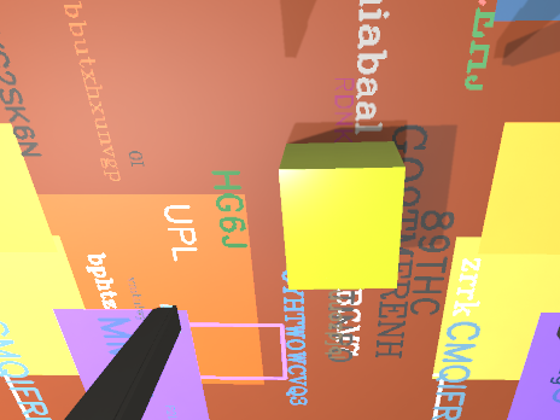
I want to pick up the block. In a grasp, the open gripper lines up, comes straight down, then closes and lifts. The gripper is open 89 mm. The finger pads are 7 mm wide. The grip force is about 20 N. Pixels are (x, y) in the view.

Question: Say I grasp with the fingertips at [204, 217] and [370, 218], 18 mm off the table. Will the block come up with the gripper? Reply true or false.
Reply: false
